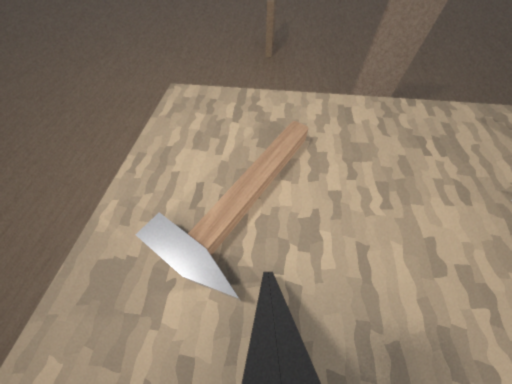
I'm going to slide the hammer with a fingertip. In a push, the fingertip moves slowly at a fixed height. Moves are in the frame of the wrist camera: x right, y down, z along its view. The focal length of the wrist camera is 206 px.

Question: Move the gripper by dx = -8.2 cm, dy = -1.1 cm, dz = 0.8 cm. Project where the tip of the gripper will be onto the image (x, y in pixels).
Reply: [174, 262]

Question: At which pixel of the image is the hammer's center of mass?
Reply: [194, 244]

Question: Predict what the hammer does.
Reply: It slides, and turns clockwise by about 45° (seen from above).

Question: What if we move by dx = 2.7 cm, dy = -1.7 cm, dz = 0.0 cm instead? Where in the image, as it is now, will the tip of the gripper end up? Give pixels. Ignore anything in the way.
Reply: [300, 258]

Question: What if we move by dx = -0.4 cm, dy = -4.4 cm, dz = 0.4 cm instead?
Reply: [262, 225]

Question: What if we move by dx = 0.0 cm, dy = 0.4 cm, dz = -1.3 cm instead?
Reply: [268, 290]
